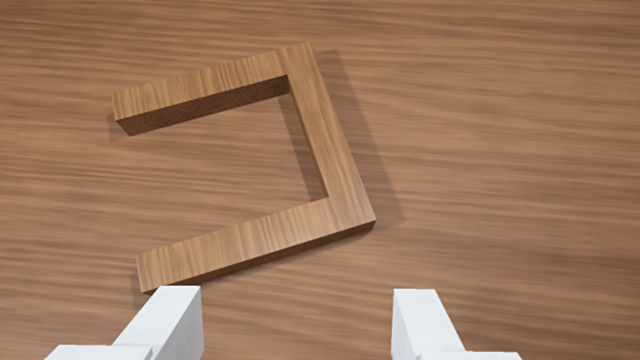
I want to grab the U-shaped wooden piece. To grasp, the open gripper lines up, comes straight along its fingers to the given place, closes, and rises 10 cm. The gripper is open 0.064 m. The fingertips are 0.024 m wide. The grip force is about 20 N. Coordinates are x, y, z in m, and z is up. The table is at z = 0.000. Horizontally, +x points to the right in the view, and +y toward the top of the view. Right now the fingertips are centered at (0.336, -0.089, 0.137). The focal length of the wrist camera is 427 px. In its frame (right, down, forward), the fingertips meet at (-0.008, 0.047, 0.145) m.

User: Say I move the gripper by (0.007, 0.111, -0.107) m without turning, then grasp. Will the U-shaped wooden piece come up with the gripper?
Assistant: No
